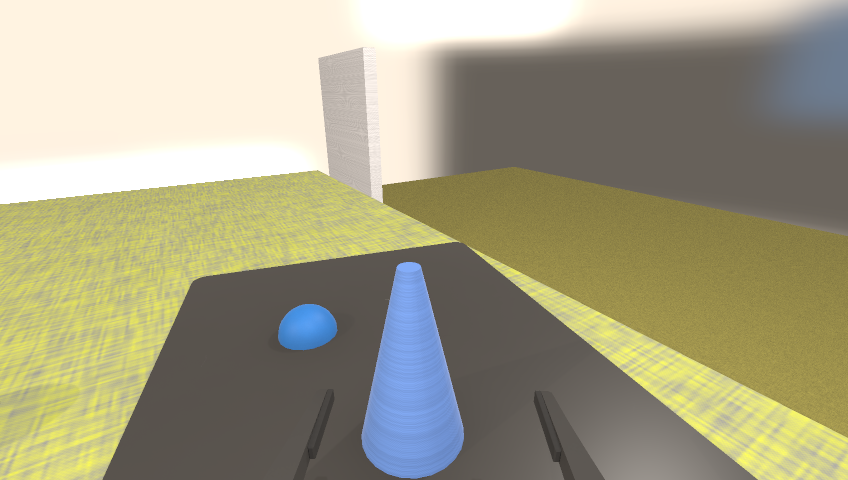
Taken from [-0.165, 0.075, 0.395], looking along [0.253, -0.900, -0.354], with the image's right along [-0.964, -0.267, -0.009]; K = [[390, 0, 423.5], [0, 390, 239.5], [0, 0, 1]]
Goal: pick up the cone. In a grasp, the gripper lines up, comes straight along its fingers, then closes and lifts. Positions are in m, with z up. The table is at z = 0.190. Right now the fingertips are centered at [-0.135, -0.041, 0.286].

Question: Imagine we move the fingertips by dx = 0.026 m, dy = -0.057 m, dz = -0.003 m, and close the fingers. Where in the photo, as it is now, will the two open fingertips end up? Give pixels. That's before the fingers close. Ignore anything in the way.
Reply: [341, 315] and [485, 315]

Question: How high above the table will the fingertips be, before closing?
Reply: 0.093 m

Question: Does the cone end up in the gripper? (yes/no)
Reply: no
